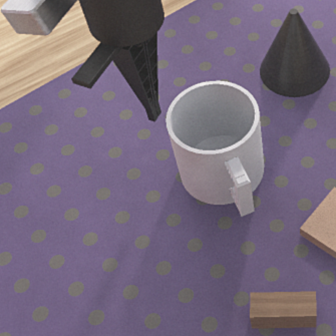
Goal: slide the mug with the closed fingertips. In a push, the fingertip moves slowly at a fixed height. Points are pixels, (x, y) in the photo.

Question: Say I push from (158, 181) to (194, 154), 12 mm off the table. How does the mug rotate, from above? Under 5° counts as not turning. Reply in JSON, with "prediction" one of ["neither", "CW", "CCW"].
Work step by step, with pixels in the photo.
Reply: In the photo, it goes mostly right.
The center of mass is at (220, 152). Projected to the push's height, it's at (223, 166).
The push's line passes above the center of mass.
Pushing right, above the center of mass, turns it clockwise.
Answer: {"prediction": "CW"}
